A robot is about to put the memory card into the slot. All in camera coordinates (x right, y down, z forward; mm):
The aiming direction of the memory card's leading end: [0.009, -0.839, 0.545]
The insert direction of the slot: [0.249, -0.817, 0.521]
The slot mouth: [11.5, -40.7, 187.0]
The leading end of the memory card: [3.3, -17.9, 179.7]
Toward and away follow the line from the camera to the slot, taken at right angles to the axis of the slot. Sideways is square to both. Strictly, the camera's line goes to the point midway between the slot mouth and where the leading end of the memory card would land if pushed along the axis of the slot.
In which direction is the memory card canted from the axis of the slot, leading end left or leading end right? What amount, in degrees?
Left, 14°

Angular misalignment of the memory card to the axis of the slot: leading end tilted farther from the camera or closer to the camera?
Farther

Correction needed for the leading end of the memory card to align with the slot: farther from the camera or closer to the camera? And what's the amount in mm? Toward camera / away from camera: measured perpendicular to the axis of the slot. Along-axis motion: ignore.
Closer, 6 mm

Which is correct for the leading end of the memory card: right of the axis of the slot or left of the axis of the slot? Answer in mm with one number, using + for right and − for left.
-1
